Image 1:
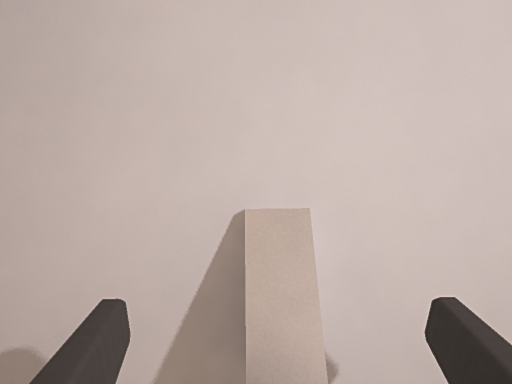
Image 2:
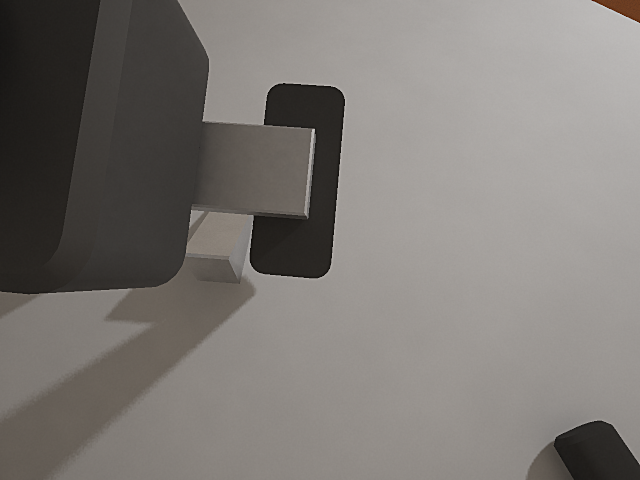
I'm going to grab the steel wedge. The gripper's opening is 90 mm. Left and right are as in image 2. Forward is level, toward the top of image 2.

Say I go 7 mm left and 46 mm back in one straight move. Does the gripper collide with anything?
No.
